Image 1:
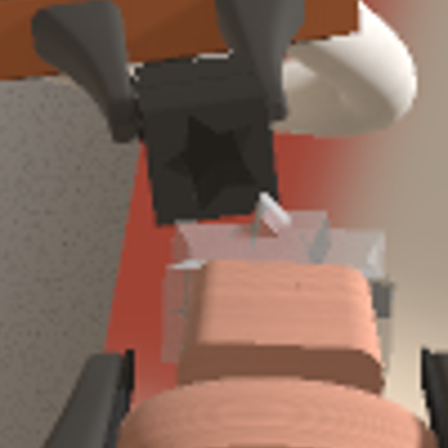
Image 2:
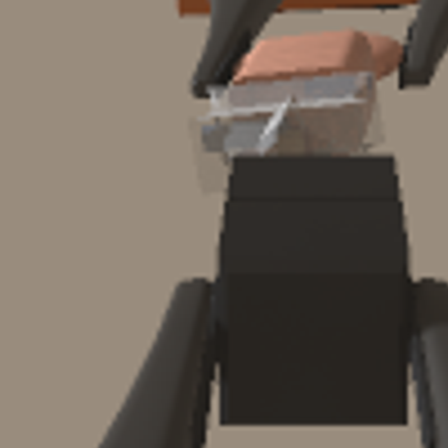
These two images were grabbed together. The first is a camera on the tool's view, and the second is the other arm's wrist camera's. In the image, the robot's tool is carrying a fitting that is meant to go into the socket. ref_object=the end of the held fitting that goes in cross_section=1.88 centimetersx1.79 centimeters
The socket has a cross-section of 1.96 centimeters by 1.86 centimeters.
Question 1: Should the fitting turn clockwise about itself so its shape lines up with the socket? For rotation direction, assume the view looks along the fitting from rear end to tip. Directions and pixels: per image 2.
no
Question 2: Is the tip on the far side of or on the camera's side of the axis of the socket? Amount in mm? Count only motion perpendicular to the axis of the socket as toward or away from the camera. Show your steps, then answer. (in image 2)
Image 2: tip at (267, 182), socket at (313, 225)
Image 1: tip at (277, 233), socket at (212, 161)
Let g be the gap along the axis, d the offset away from image 2's camera, and s the offset to the right in image 2
s ≈ -7.8 mm
In image 2 it looks 7.4 mm out along the axis: 0.41 g - 0.91 d - 0.04 s = 7.4
In image 1 it looks 14.8 mm out along the axis: 0.32 g + 0.94 d - 0.11 s = 14.8
Solving: g = 28.6 mm, d = 5.1 mm
Answer: 5.1 mm to the far side
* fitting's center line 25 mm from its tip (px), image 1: (277, 294)
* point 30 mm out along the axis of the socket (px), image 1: (228, 216)
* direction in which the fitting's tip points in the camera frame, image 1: [0.00, -0.20, 0.98]
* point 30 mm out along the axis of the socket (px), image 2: (313, 153)
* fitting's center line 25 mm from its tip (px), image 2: (289, 131)
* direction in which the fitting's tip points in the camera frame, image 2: [-0.14, 0.22, -0.97]
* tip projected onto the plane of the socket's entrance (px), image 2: (260, 254)
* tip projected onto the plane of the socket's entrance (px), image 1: (256, 179)
